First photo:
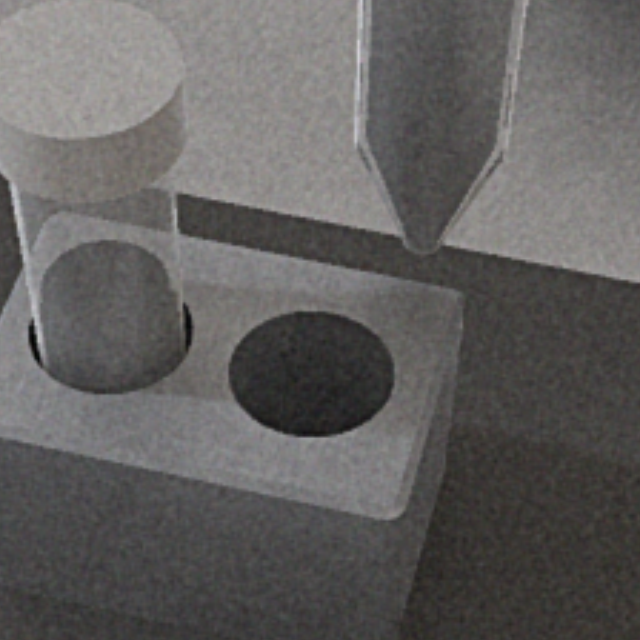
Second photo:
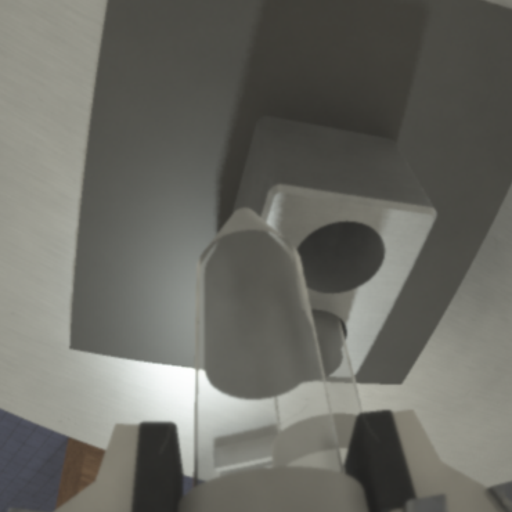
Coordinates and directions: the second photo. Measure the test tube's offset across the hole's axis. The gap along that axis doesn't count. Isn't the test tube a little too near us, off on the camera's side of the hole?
Yes
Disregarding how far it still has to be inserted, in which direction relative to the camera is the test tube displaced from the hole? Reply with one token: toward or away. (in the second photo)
toward
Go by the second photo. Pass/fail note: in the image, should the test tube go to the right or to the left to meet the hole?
To the right
